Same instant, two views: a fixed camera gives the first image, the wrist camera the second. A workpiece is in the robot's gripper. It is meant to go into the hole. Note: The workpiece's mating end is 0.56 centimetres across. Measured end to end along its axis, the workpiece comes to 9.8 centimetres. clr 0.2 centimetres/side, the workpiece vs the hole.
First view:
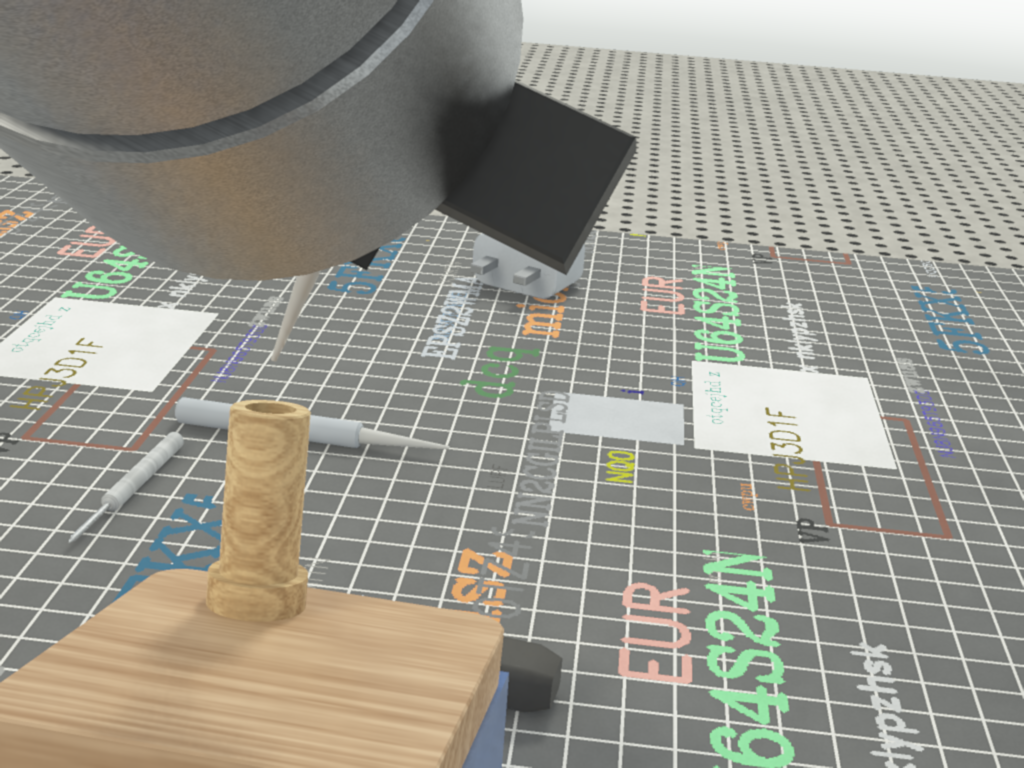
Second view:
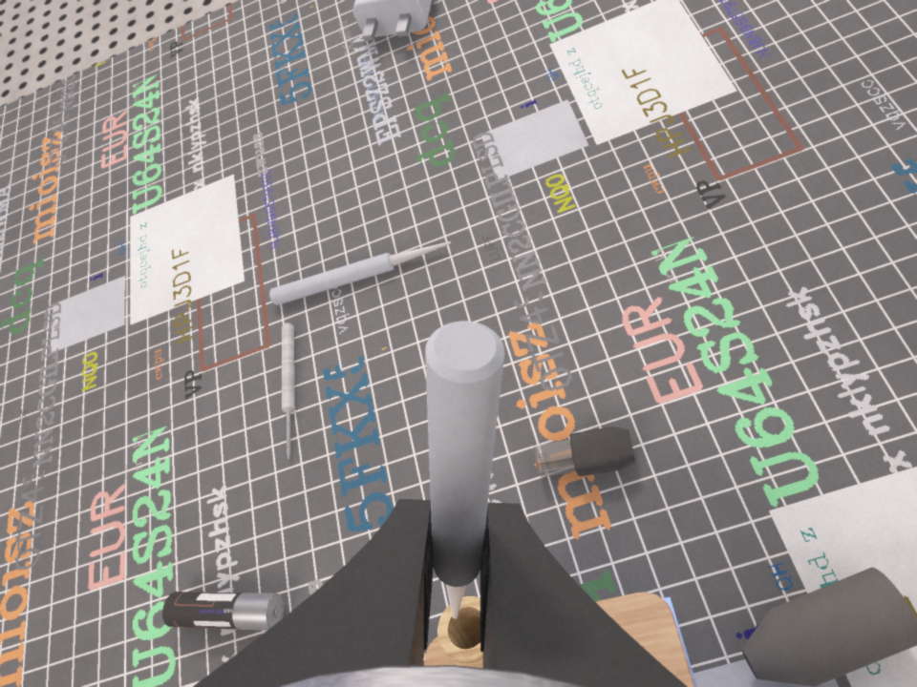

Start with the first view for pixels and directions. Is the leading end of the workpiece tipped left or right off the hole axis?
Left
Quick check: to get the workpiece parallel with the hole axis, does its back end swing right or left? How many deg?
16° left
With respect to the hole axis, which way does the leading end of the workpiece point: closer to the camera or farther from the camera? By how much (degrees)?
9° farther
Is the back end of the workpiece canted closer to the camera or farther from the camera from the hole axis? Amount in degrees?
9° closer
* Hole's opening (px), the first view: [270, 408]
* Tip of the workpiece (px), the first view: [273, 360]
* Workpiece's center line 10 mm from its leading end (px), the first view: [292, 312]
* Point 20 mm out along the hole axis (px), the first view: [278, 303]
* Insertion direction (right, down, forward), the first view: [-0.10, 0.98, 0.18]
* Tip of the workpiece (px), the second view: [454, 616]
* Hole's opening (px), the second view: [466, 627]
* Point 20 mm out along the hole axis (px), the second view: [439, 598]
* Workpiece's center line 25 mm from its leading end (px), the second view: [456, 577]
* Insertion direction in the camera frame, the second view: [0.30, 0.62, 0.72]
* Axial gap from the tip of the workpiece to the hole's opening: 0.0093 m
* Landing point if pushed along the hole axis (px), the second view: [467, 629]
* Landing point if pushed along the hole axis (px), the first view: [270, 408]
